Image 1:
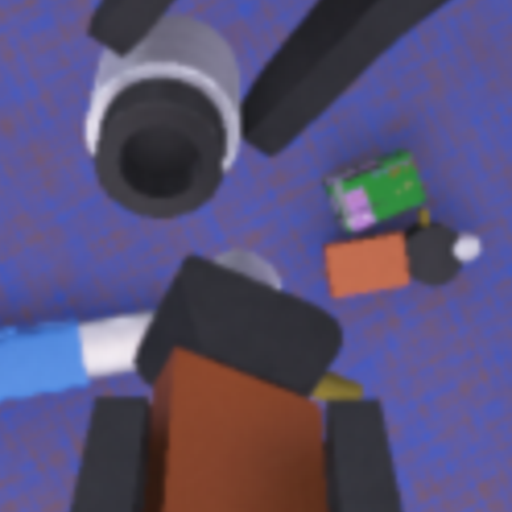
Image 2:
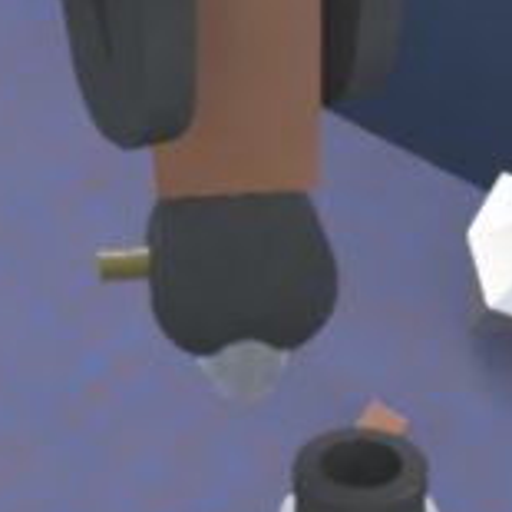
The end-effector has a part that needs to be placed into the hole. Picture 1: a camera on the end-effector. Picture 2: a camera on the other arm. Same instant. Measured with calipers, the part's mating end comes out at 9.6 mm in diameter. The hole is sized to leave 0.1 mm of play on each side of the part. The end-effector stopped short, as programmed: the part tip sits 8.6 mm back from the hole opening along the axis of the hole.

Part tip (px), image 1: (238, 271)
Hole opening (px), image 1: (159, 162)
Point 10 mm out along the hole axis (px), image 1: (155, 204)
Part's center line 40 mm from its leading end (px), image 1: (236, 500)
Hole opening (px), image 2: (360, 463)
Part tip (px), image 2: (244, 387)
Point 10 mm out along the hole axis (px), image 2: (362, 389)
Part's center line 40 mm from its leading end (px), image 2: (229, 17)
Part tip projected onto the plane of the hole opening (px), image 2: (247, 449)
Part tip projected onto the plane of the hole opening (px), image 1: (238, 234)

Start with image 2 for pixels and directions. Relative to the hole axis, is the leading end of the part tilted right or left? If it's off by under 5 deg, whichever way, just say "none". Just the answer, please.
none

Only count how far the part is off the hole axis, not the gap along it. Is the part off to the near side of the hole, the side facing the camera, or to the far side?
far

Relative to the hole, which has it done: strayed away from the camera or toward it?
away

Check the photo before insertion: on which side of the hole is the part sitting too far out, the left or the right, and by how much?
The left, 13.2 mm
